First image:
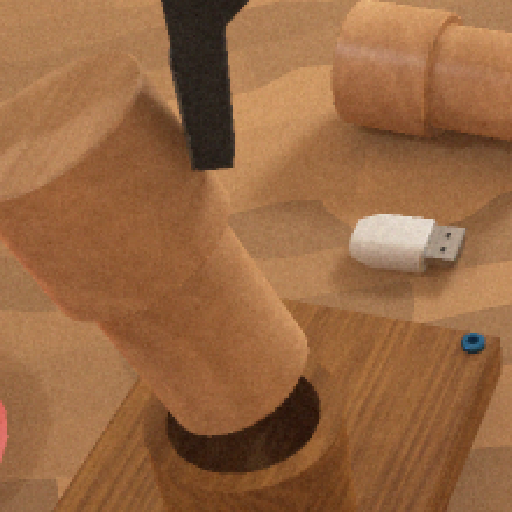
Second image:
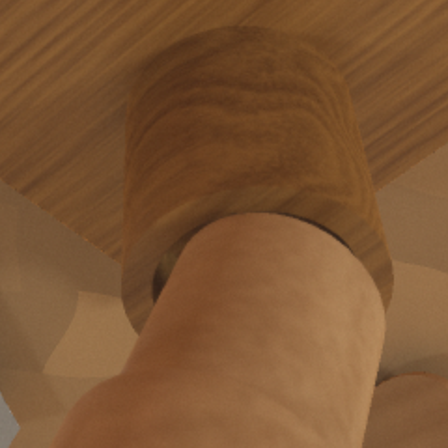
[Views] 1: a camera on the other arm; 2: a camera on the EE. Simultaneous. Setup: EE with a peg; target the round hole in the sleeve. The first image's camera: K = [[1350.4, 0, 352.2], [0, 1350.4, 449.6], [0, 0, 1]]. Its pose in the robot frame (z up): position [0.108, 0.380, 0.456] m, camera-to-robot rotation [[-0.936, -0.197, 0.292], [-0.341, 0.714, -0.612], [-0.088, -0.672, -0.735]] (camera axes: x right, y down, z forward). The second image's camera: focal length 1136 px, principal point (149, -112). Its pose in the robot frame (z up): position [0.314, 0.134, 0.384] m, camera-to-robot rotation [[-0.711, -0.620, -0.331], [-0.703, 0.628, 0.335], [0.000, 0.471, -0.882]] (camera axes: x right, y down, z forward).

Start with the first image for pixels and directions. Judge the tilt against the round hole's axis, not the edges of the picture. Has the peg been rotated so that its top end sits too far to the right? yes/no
no

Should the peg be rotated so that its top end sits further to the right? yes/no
yes

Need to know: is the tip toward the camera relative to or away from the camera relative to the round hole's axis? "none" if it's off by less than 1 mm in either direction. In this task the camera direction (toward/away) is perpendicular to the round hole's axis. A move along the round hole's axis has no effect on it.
away

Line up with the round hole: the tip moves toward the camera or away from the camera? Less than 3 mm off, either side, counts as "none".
toward

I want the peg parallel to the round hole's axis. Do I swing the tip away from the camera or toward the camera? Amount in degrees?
away, 5°

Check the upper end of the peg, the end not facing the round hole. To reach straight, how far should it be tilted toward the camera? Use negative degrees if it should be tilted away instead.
5°

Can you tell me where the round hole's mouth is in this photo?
(243, 415)

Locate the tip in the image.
(244, 382)

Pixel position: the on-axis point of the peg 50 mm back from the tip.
(104, 198)

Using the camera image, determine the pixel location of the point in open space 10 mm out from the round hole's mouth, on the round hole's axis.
(235, 380)

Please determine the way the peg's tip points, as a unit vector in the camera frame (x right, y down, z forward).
[0.44, 0.61, 0.65]

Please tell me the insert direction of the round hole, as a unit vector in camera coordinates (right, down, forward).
[0.09, 0.67, 0.74]

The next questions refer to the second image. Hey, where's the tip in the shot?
(279, 298)

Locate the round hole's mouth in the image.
(257, 289)

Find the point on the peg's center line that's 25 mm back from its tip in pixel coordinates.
(234, 424)

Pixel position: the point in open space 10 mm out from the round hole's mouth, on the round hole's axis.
(262, 345)

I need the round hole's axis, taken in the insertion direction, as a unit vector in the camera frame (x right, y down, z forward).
[0.00, -0.47, 0.88]

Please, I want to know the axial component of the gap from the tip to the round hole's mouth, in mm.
5.0 mm

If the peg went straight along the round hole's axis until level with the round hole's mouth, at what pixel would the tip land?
(276, 272)

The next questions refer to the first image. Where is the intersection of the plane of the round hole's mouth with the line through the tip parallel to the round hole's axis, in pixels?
(248, 399)

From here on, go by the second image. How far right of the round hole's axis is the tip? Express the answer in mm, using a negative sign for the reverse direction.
3.1

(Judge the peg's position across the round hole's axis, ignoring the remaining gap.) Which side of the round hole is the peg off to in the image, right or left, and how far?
Right, 3.1 mm
